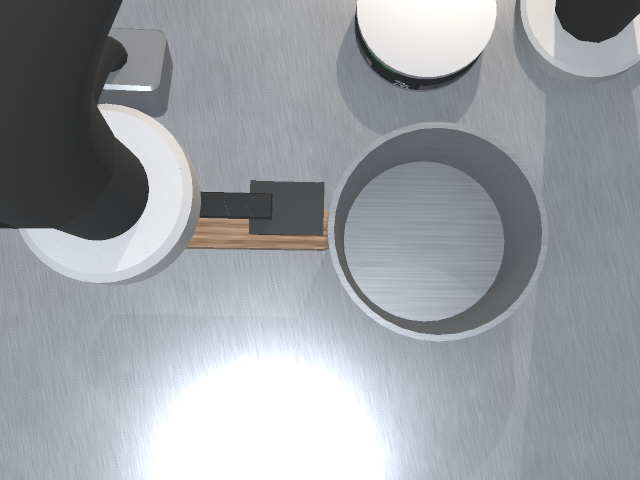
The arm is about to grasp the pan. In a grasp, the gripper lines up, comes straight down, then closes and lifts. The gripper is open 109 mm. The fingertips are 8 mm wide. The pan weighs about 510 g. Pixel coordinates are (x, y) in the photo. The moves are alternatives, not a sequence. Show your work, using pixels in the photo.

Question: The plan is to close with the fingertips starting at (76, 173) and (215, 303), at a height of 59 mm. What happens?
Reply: Way in: clear.
The fingers overlap it by 6 mm from their tips.
They meet a corner or a slope.
That's too steep for friction to hold.
Answer: It slips out as the fingers close.

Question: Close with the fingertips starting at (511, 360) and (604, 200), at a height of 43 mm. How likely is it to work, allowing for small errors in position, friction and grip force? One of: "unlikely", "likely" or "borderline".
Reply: Way in: clear.
Between the pads: nothing. They close 12 mm to the side of it.
Answer: unlikely
